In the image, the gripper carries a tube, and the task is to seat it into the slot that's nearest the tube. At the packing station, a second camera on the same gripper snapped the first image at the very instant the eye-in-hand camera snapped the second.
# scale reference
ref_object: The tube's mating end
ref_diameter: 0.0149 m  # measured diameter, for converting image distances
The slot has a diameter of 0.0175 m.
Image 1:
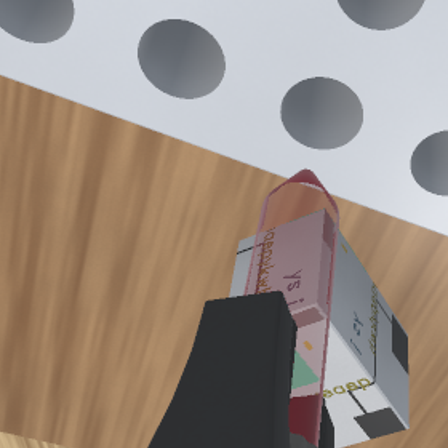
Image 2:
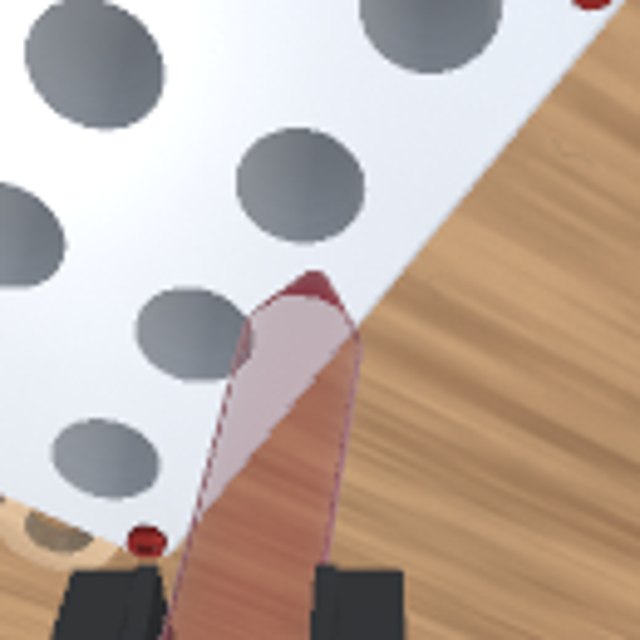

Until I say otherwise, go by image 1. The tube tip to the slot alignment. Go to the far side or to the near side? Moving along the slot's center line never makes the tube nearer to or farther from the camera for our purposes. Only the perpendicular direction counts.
Near side

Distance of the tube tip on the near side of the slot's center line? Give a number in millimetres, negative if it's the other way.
-3.6

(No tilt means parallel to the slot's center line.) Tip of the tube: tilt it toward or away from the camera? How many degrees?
Toward, 4°

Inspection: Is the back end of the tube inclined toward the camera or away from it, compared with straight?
The back end is inclined 4° toward the camera.

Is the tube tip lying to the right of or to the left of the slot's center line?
Left

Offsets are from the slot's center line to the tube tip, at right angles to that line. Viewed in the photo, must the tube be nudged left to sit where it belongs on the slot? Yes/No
No

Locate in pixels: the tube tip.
(306, 177)

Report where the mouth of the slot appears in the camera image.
(322, 114)

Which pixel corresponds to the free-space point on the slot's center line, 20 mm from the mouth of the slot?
(316, 171)

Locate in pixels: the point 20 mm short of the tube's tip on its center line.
(297, 236)

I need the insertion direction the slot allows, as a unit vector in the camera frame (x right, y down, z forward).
[0.02, -0.74, 0.68]

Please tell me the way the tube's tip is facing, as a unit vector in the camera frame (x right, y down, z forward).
[0.03, -0.69, 0.72]

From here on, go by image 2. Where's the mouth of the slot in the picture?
(300, 187)

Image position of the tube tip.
(315, 281)

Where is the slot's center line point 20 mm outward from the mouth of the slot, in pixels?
(290, 275)

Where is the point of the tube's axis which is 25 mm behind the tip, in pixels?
(288, 409)

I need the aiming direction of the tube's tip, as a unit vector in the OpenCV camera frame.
[0.09, -0.73, 0.67]

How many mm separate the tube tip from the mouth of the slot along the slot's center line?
17.3 mm

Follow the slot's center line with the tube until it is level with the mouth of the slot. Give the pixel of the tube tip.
(322, 206)

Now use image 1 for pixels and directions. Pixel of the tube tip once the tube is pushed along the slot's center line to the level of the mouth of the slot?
(311, 127)

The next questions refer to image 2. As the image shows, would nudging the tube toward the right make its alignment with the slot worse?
Yes

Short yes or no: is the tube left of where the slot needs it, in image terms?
No
